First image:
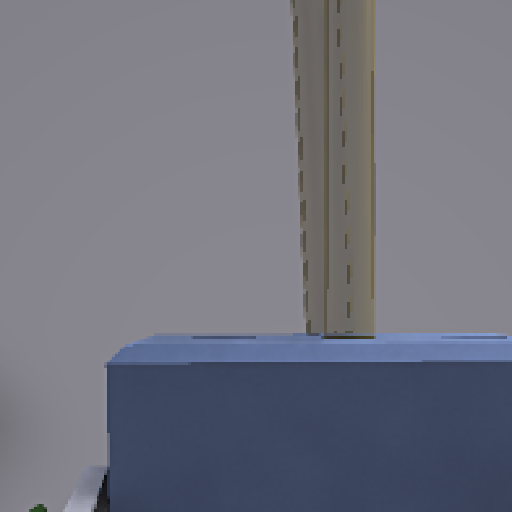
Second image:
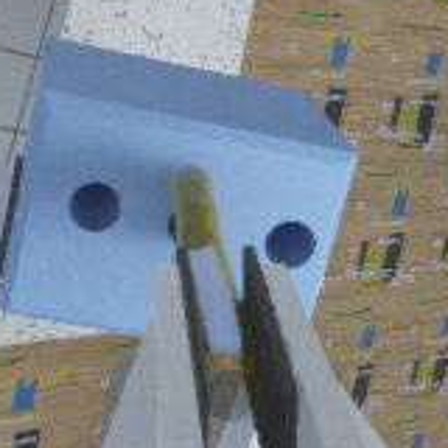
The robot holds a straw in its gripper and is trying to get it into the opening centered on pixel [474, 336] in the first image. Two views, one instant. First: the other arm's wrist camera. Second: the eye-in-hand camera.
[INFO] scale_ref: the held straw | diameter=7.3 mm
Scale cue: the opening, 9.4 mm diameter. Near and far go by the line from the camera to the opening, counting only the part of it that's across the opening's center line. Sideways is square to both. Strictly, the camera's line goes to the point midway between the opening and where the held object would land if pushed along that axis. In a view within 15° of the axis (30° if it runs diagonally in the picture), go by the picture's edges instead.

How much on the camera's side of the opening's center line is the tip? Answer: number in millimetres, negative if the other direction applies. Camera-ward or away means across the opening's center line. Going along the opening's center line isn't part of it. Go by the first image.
-4.9
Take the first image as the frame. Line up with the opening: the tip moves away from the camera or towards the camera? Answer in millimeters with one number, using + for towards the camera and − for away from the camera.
4.9
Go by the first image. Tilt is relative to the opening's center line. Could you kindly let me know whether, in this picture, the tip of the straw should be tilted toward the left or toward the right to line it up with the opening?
The tip should be tilted toward the left.
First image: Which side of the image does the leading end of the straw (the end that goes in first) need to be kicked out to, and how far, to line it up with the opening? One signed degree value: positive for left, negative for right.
2°
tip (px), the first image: (329, 332)
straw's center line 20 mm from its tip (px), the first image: (324, 198)
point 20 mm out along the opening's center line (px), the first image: (475, 196)
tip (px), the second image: (191, 185)
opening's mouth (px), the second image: (290, 245)
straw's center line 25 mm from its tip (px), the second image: (200, 233)
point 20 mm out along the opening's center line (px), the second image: (312, 287)
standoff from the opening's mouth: 0.5 mm
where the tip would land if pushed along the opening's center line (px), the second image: (191, 184)
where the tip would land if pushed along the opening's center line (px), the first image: (329, 335)
